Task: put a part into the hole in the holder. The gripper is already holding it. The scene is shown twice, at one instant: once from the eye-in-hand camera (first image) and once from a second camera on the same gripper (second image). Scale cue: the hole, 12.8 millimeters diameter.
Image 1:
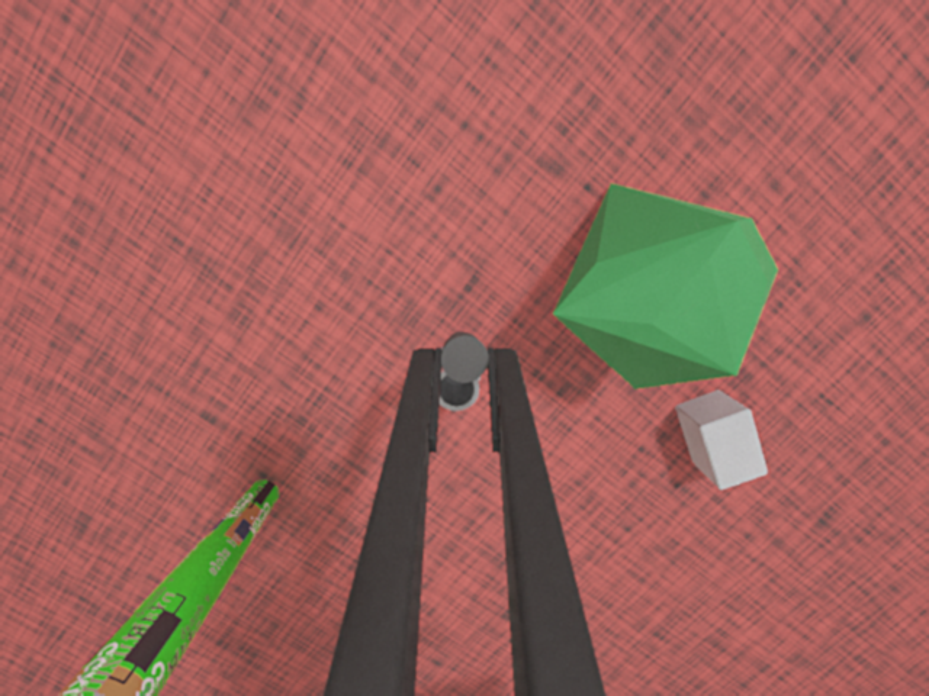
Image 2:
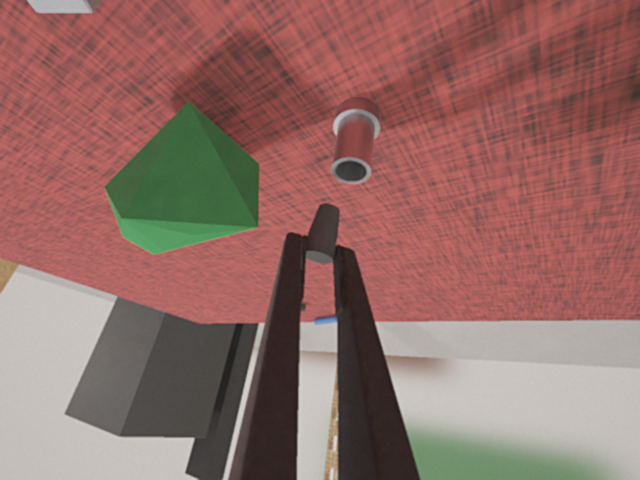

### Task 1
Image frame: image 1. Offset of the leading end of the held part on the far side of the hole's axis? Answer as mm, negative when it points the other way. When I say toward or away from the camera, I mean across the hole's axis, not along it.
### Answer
-18.0
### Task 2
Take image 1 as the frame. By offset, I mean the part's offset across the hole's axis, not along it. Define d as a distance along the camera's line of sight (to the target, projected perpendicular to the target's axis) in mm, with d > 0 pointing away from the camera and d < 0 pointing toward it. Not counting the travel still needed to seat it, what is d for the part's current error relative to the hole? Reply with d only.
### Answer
-18.0
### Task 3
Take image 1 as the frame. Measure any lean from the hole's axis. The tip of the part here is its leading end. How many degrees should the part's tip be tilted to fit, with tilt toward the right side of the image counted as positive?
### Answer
3°
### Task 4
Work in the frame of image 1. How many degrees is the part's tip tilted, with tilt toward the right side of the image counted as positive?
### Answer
-3°
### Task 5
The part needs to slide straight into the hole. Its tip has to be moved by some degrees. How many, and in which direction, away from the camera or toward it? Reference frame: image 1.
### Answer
5 degrees, toward the camera.
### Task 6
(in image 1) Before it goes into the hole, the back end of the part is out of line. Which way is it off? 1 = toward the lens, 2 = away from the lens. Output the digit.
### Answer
1
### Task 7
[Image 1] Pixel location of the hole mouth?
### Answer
[456, 389]
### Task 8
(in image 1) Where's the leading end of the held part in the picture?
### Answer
[460, 346]
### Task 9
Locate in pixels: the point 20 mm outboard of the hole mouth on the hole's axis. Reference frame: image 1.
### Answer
[455, 411]
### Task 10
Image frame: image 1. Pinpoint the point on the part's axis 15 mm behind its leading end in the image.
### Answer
[463, 354]
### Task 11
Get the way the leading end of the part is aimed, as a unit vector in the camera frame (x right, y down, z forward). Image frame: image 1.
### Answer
[-0.06, -0.16, 0.98]
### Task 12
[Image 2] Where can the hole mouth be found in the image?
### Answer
[350, 171]
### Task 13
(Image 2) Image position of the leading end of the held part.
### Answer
[329, 209]
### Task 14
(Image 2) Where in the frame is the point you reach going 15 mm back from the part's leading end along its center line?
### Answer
[321, 239]
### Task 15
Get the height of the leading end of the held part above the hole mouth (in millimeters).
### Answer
8.3
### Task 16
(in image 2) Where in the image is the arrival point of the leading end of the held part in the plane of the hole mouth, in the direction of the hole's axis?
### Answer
[331, 193]
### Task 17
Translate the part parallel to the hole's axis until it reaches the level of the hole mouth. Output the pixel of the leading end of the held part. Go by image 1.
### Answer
[461, 340]
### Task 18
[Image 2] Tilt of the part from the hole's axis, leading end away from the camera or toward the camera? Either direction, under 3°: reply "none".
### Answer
toward
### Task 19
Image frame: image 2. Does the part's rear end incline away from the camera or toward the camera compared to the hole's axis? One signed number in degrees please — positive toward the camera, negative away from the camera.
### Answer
-4
